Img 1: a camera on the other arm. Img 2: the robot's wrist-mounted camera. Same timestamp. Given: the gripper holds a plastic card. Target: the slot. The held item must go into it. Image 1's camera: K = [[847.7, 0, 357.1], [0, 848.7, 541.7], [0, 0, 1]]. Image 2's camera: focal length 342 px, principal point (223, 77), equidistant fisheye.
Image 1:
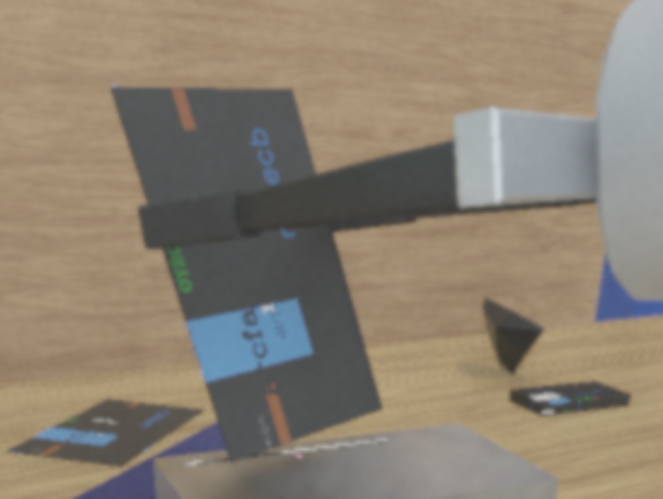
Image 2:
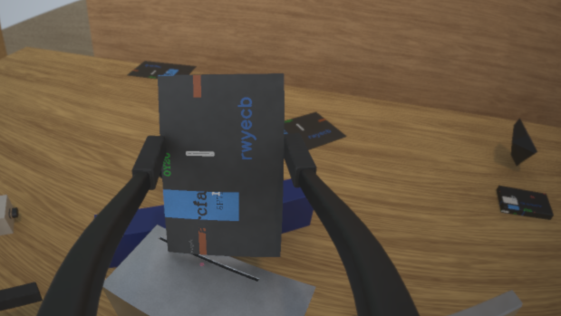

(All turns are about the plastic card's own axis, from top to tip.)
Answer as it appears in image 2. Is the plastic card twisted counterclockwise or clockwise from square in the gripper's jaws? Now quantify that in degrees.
7 degrees clockwise
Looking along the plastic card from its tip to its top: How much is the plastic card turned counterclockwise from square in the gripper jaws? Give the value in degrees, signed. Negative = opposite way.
+7
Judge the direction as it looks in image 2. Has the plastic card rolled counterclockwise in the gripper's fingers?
no
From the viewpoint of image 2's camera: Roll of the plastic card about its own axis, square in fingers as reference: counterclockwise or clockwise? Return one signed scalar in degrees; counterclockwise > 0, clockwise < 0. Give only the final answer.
-7
